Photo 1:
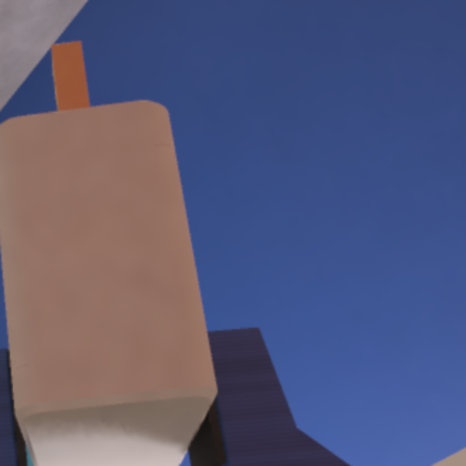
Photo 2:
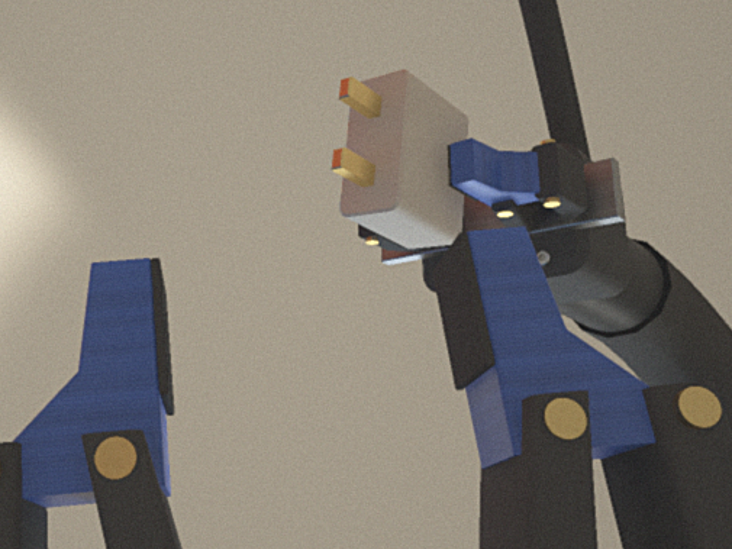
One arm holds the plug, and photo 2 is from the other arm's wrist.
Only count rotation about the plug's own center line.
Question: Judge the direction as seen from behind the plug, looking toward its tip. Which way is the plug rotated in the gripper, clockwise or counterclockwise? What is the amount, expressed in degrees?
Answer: 5° counterclockwise
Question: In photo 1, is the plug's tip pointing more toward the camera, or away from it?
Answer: away
